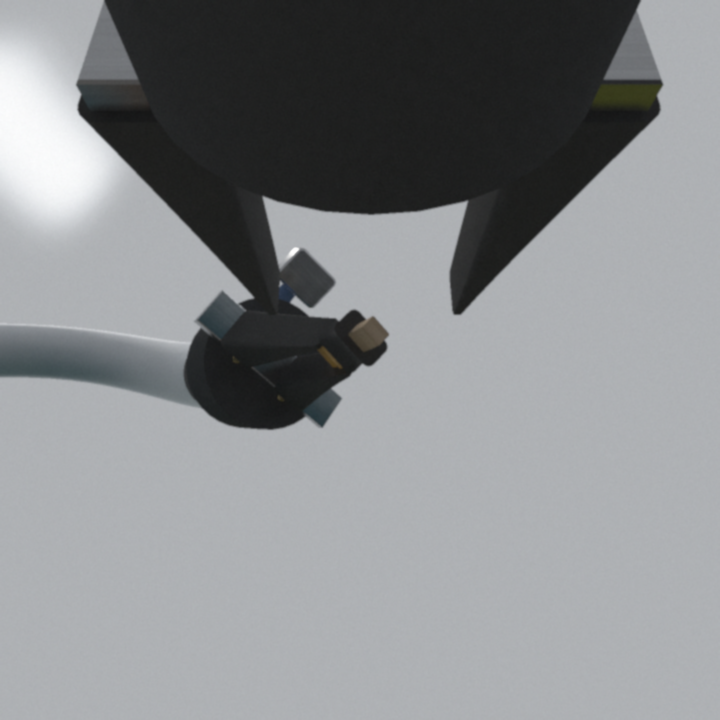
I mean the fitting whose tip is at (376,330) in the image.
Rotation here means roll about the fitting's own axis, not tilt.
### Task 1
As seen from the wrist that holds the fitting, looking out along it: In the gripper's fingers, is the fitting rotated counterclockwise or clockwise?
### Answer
counterclockwise
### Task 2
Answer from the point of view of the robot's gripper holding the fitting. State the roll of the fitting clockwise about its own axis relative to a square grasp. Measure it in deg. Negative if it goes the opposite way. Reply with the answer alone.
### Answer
-8.7
